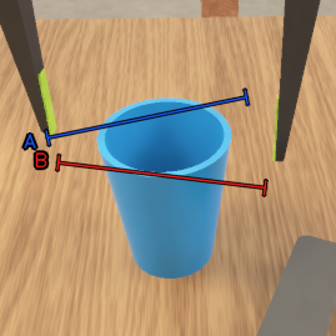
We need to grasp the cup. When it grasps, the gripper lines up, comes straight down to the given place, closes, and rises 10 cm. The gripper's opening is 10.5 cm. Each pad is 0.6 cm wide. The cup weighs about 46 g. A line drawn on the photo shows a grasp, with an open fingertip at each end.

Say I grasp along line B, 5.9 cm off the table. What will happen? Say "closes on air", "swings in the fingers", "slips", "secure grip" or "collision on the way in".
secure grip
